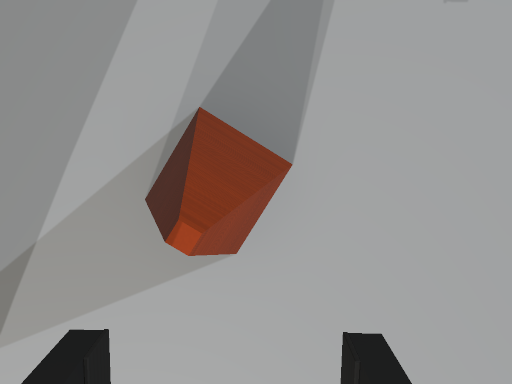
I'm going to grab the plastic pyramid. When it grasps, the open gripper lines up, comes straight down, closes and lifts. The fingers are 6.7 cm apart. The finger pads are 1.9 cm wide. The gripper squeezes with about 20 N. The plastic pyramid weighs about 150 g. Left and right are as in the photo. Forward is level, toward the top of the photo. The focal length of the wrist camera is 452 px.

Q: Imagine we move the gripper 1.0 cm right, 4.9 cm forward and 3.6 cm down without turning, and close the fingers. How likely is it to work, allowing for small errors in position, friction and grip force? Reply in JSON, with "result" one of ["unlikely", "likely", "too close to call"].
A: {"result": "unlikely"}

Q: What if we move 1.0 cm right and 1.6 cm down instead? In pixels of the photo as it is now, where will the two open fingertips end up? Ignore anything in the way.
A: (158, 333) and (363, 336)
